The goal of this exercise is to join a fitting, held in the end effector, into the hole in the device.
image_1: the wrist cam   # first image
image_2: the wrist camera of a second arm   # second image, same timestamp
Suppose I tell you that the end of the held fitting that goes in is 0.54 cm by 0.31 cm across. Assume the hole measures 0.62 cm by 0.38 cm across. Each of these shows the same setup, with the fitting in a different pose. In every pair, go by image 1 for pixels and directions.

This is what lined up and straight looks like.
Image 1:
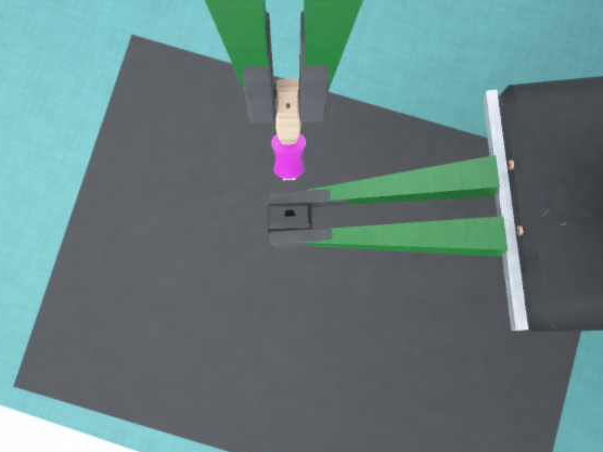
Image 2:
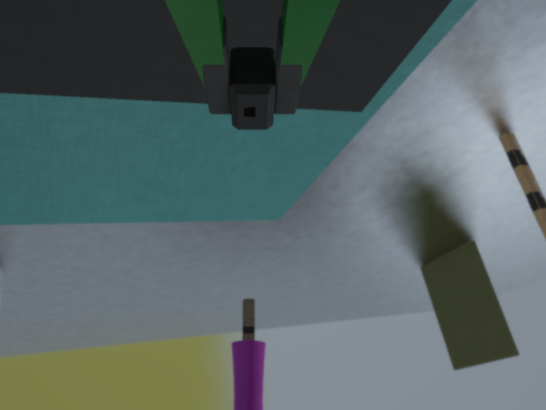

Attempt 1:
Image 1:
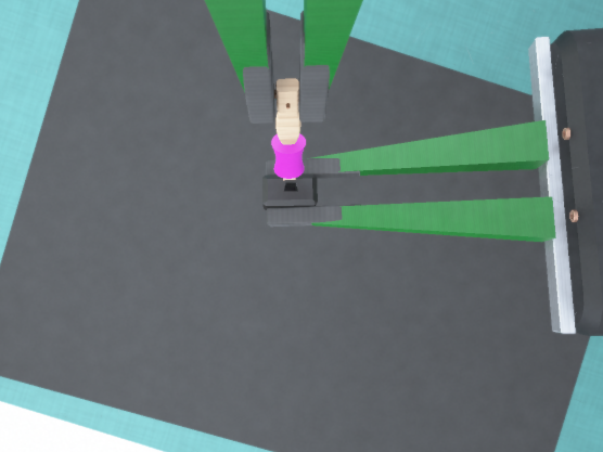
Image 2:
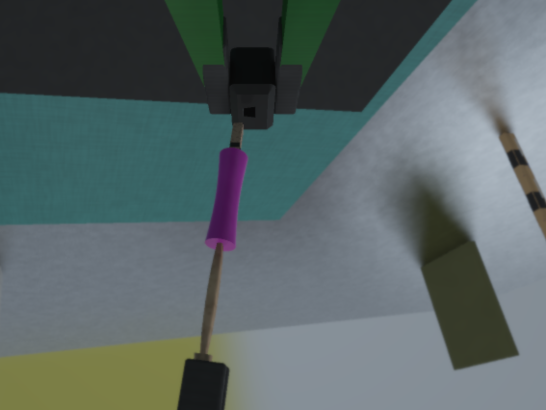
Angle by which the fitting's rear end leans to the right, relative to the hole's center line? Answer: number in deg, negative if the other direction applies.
-2

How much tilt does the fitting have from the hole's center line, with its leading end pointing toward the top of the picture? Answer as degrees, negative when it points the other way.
-7

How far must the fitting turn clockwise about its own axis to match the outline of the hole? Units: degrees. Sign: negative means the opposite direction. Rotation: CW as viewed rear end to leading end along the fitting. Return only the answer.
0

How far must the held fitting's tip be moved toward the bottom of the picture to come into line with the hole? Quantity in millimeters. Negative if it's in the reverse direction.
3.4

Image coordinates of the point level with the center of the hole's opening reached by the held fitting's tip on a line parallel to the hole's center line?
(289, 179)

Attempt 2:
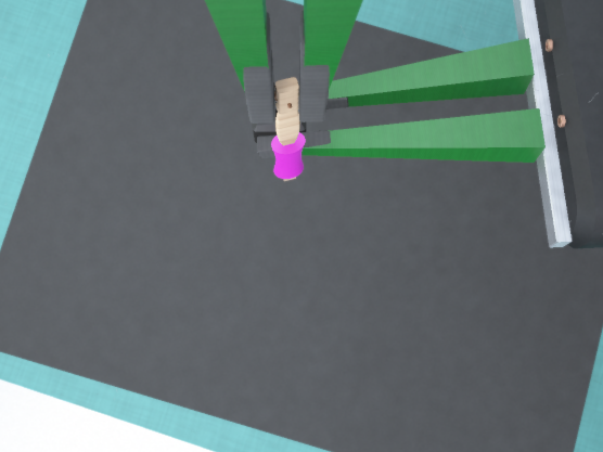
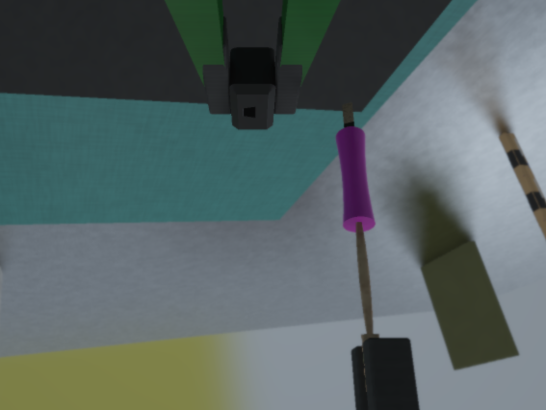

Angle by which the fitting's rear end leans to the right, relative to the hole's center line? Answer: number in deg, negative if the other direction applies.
0

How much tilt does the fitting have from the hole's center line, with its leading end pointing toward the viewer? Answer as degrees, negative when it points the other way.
0

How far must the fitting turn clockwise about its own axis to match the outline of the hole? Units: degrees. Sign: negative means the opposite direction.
13

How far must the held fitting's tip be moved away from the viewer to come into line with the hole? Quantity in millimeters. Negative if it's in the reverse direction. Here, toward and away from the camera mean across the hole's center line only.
30.8

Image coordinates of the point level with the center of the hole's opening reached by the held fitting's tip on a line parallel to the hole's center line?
(288, 177)

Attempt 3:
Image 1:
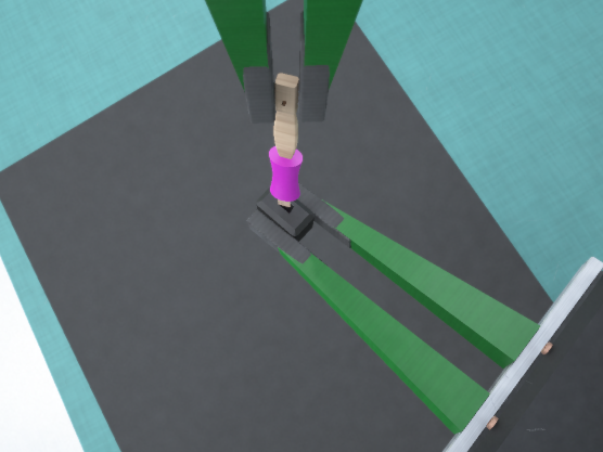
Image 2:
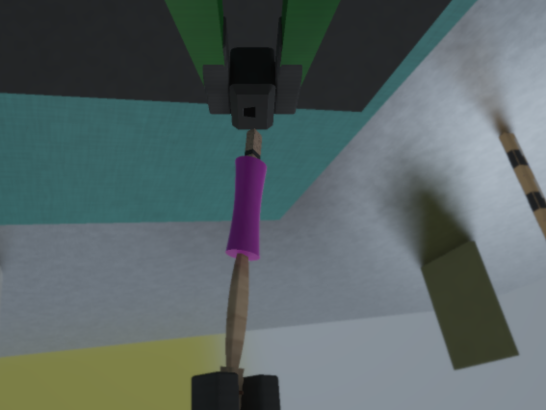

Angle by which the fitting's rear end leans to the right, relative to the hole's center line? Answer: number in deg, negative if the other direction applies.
1

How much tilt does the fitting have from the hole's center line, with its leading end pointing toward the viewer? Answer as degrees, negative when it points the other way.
6

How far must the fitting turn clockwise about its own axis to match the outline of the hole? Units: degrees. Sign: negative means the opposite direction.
26

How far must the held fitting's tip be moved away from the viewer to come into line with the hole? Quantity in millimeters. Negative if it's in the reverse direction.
1.1

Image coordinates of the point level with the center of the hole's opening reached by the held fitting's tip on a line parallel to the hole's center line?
(285, 208)

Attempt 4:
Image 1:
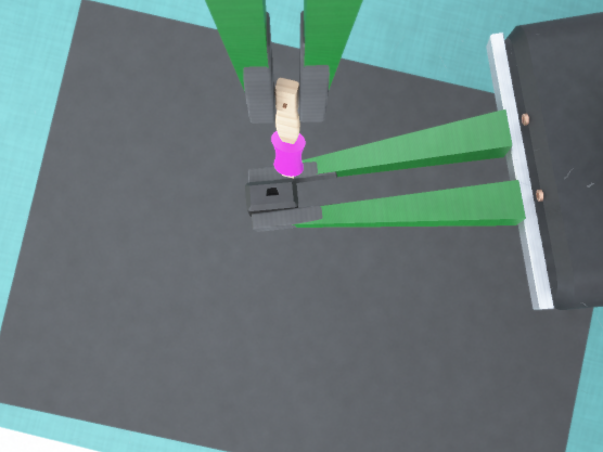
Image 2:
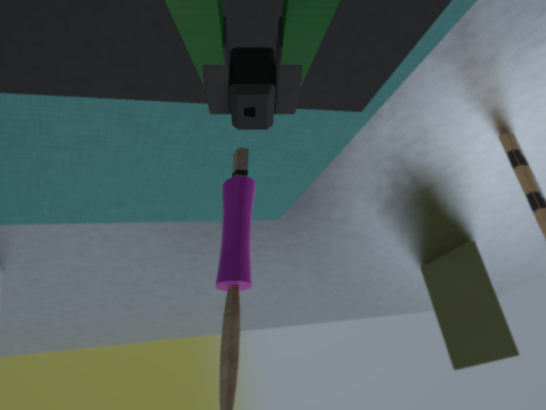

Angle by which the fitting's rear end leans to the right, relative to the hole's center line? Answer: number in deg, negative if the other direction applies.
0

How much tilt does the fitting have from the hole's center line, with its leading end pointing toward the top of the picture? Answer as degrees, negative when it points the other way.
-2

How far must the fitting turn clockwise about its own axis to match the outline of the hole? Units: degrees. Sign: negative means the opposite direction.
-20

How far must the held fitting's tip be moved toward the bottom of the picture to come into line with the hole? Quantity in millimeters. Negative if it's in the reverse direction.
3.1

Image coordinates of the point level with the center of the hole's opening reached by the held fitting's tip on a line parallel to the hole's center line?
(289, 185)
